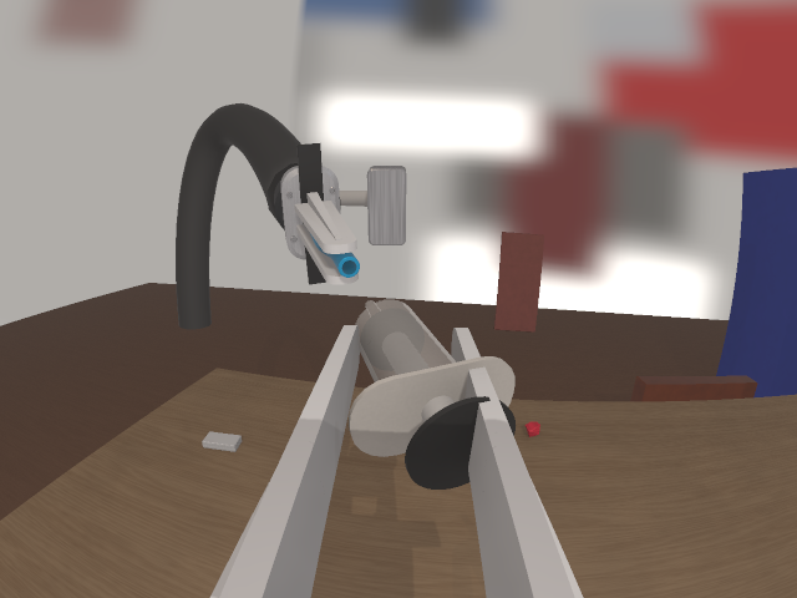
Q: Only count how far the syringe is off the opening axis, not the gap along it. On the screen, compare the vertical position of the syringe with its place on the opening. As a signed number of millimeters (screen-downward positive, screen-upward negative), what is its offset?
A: +9 mm
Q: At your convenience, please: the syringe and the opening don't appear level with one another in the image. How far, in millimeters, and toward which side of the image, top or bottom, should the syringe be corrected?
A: Toward the top, 9 mm
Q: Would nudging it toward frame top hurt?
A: No
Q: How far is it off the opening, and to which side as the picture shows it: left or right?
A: 3 mm to the right
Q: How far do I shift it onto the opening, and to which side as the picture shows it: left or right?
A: 3 mm to the left
